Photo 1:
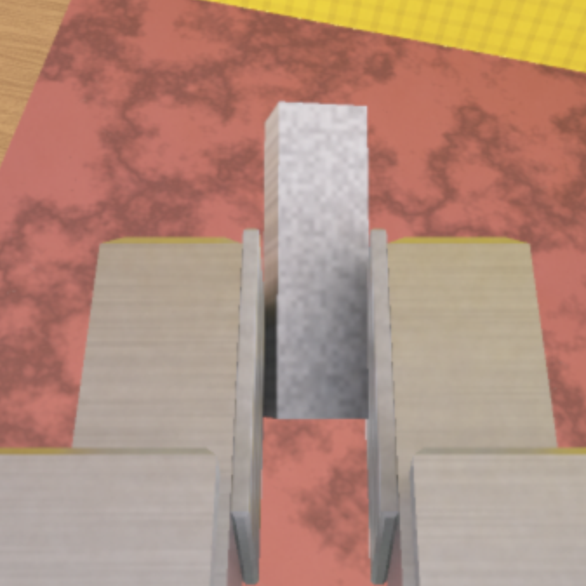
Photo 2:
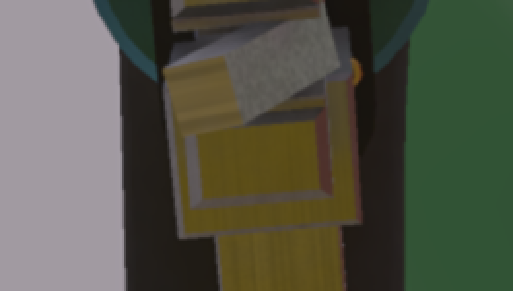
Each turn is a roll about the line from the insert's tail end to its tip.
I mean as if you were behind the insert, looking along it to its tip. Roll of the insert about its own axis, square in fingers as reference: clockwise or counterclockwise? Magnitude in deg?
Clockwise, 11°
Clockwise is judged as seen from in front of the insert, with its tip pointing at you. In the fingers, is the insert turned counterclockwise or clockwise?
Counterclockwise
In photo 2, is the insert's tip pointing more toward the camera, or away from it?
Toward
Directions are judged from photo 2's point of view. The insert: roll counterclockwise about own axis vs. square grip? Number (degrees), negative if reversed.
11
